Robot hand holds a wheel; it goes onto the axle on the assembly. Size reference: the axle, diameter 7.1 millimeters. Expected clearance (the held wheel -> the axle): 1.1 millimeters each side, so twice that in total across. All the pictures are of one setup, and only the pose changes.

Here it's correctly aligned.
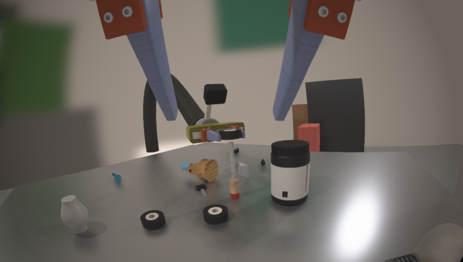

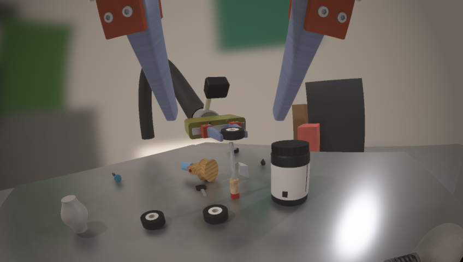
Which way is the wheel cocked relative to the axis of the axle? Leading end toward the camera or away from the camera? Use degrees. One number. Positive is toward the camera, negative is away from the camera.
-6
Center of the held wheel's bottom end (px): (232, 137)
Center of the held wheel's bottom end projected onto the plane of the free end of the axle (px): (233, 143)
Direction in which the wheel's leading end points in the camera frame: [0.05, 0.98, 0.19]

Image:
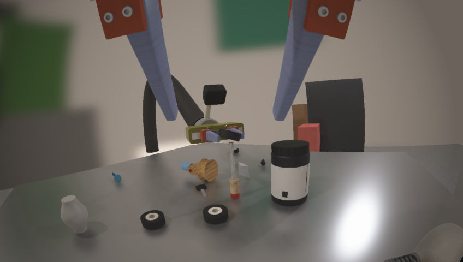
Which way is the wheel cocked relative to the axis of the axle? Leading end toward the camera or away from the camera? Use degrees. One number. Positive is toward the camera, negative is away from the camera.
9
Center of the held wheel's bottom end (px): (228, 138)
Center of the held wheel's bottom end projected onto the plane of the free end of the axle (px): (228, 142)
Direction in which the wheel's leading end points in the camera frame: [-0.26, 0.96, -0.06]

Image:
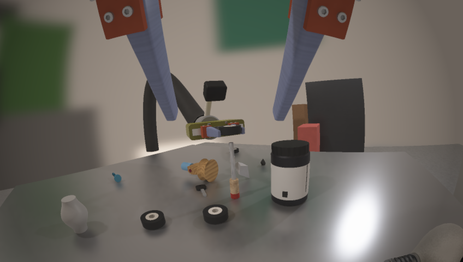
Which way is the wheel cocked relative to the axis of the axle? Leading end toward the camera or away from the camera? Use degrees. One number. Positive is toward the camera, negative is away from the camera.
0
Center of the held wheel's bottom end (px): (230, 133)
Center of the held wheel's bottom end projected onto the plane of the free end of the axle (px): (231, 142)
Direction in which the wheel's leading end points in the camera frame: [0.08, 0.99, 0.09]

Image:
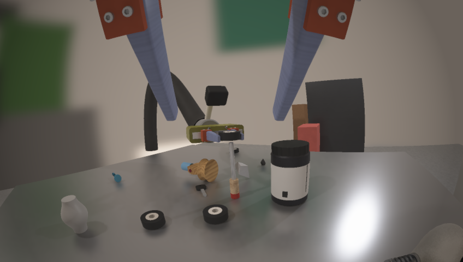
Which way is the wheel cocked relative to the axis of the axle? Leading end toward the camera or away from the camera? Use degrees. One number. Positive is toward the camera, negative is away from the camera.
1
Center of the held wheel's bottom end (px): (229, 139)
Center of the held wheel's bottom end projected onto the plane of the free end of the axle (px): (229, 142)
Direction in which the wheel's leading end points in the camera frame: [0.04, 1.00, 0.07]

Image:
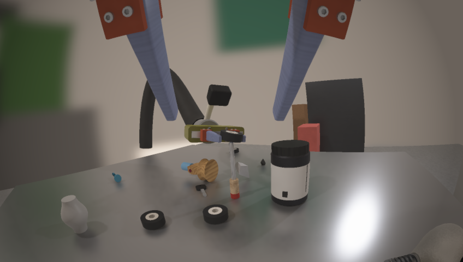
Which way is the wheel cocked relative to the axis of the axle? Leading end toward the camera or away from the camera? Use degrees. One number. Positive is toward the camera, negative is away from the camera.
-1
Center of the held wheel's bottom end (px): (230, 139)
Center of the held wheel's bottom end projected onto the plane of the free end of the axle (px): (230, 143)
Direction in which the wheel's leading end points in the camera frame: [-0.17, 0.98, 0.11]

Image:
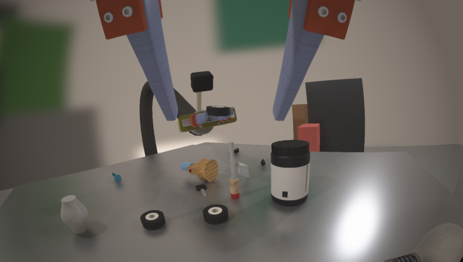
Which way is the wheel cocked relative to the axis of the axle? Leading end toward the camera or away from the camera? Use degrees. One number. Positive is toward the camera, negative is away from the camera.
-6
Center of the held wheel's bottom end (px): (217, 114)
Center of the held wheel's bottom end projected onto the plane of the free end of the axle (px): (220, 144)
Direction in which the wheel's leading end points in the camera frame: [-0.05, 0.98, 0.18]
